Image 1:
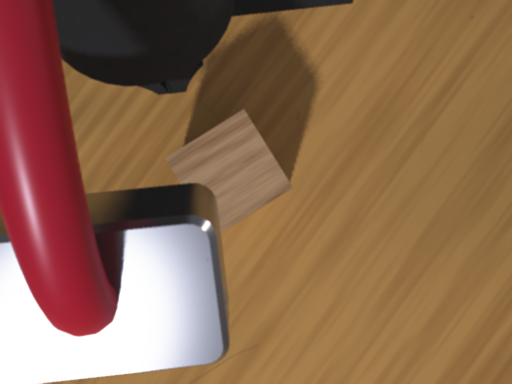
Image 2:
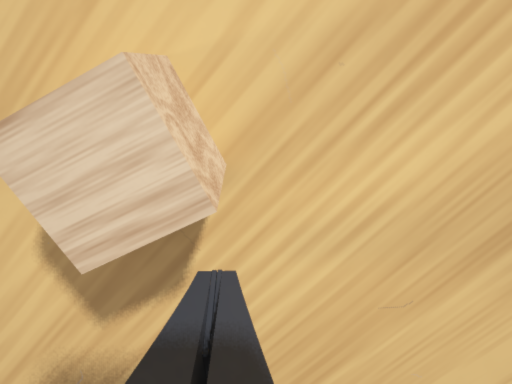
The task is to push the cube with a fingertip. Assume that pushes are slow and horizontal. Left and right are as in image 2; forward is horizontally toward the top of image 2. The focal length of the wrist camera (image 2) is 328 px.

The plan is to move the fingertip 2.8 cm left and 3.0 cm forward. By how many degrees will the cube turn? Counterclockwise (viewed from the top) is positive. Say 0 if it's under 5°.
-32

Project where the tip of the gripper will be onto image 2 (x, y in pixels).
[111, 196]

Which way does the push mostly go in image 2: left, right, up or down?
left

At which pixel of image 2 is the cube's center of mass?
[128, 154]

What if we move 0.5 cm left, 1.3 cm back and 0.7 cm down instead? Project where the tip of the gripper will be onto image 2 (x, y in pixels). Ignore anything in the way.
[206, 302]

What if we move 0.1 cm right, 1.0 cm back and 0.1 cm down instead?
[223, 308]
